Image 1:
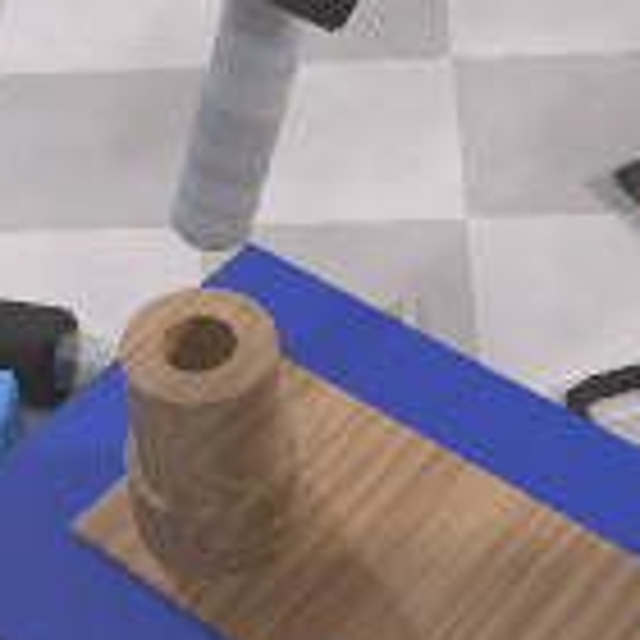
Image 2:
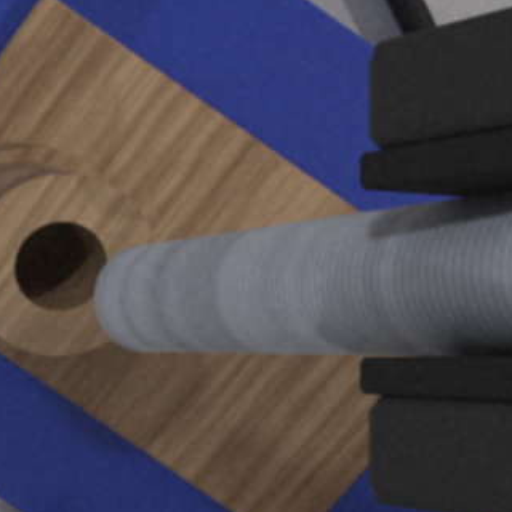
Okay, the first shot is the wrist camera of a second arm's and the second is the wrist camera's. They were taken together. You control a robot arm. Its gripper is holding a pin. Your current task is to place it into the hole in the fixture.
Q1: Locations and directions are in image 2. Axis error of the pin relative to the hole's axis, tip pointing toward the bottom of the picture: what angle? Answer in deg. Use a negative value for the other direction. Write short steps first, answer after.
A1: Tip at [135, 299]
30 mm back along its center line: [354, 284]
If it were straight, that would be at [239, 370]
The difference has a component of 83.7 px toward the top of the picture
At about 12.91 px/mm, that's 83.7 / 12.91 = 6.5 mm
Its rear end leans asin(6.5 / 30) = 13° that way, so its tip points toward the bottom of the picture
Answer: 13
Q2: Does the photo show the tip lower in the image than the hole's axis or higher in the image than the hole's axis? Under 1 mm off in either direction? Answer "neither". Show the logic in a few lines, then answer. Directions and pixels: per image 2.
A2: Tip at [135, 299], hole at [60, 266]
Gap along the axis ≈ 21.0 mm
Pushed straight in, it lands at [88, 267]
Its miss has a component of 0.5 px toward the bottom of the picture
Scale that way ≈ 8.26 px/mm
Offset = 0.5 / 8.26 = 0.1 mm
Answer: neither
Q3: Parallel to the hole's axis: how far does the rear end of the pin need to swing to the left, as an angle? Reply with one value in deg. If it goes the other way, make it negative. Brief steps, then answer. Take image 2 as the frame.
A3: Tip at [135, 299]
30 mm back along its center line: [354, 284]
If it were straight, that would be at [239, 370]
The difference has a component of 115.4 px to the right
At about 13.75 px/mm, that's 115.4 / 13.75 = 8.4 mm
Its rear end leans asin(8.4 / 30) = 16° that way, so its tip points to the left
Answer: 16
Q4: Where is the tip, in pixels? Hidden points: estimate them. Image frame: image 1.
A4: [207, 234]
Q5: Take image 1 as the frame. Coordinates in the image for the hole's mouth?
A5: [197, 343]
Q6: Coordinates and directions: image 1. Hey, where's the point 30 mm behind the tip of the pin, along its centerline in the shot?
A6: [262, 32]
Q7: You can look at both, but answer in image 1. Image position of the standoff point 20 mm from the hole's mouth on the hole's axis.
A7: [183, 239]
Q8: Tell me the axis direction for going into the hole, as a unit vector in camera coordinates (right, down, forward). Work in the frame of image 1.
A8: [0.06, 0.75, 0.66]
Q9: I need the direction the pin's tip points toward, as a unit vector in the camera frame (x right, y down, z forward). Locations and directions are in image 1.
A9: [-0.24, 0.84, 0.49]
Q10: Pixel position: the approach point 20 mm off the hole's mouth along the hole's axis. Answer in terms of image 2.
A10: [99, 296]
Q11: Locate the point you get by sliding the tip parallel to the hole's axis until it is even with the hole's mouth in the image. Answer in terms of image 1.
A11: [221, 344]
